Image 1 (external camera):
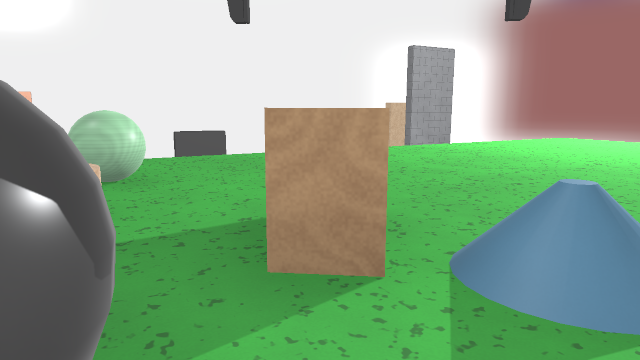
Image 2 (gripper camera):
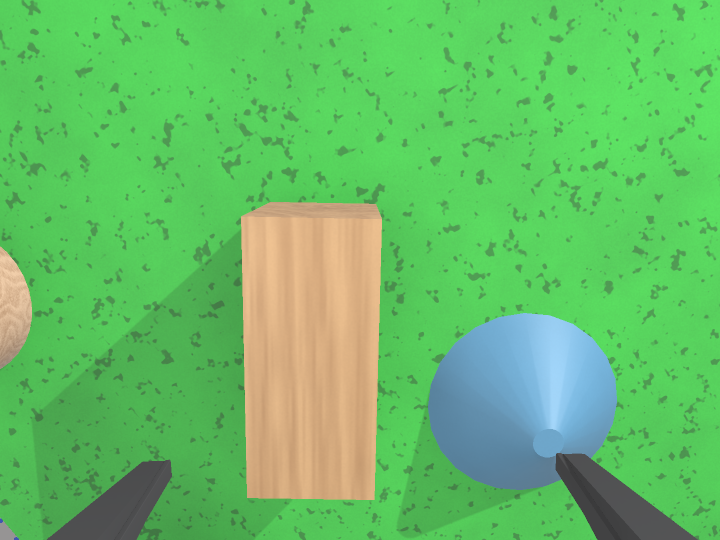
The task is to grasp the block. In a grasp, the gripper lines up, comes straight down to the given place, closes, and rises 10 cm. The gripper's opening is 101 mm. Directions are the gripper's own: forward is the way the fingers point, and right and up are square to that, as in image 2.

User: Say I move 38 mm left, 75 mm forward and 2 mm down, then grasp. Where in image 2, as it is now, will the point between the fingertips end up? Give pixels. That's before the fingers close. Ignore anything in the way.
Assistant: (264, 369)

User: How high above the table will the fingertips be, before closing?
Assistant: 18 mm

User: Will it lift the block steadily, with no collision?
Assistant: Yes.

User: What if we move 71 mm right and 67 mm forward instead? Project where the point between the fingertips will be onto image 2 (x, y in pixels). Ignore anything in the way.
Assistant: (548, 367)
